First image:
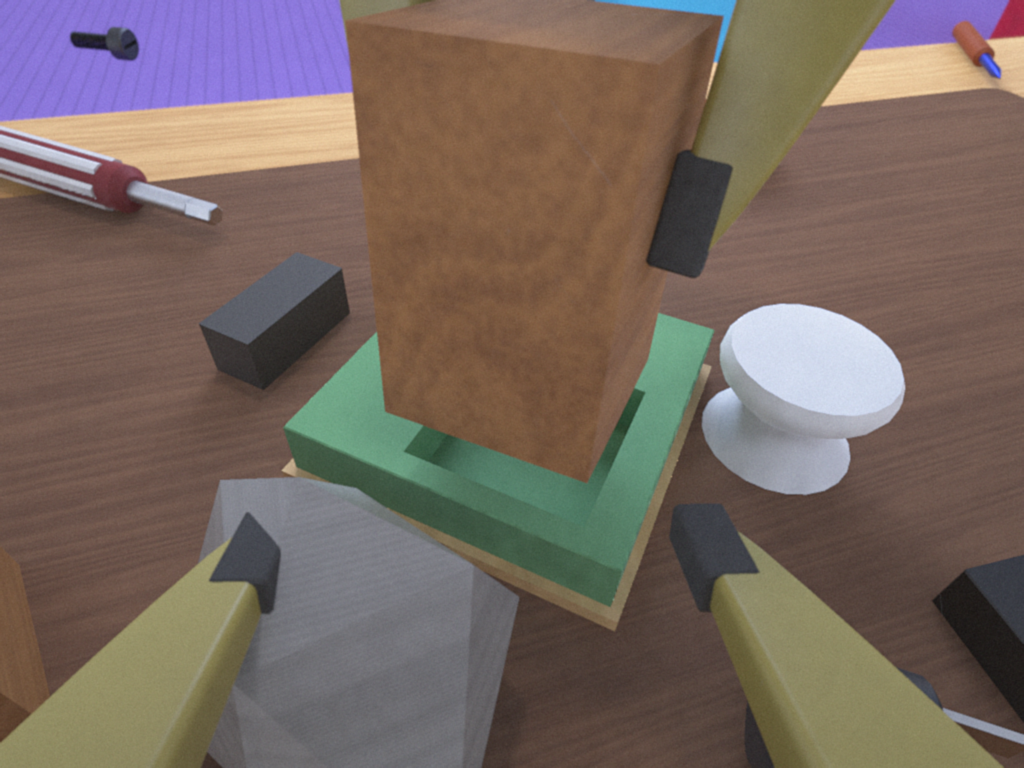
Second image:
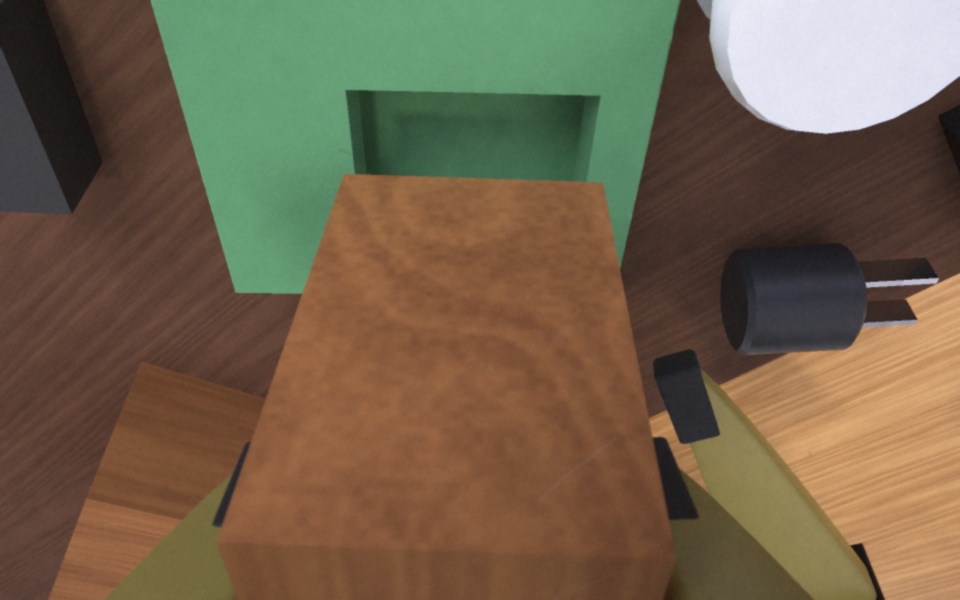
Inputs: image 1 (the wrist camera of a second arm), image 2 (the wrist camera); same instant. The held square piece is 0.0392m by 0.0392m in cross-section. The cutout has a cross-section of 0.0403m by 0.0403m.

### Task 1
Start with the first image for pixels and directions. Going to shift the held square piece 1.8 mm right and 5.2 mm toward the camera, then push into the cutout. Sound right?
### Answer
No. That move goes the wrong way. Tilt the held square piece's tail end 7 deg toward the camera, pivoting on its leading end. Move the held square piece 1.8 mm right and 5.2 mm away from the camera. Then push it straight in.

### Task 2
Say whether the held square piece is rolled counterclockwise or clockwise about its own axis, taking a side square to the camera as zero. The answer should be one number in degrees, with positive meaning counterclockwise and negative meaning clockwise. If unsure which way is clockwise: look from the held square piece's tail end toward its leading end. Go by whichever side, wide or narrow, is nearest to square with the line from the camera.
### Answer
-21
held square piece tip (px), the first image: [525, 384]
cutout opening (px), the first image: [530, 420]
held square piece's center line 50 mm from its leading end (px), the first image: [545, 117]
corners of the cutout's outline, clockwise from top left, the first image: [490, 338], [645, 392], [584, 526], [403, 451]
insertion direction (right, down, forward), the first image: [-0.03, 0.70, 0.71]
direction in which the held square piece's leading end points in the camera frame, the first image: [-0.04, 0.78, 0.62]
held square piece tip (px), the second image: [471, 280]
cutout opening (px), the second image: [471, 194]
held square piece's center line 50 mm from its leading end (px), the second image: [454, 546]
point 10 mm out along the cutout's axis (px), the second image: [471, 231]
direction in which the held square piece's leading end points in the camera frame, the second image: [0.03, -0.63, 0.78]
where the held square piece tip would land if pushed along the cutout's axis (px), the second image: [471, 218]
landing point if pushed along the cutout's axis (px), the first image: [521, 437]
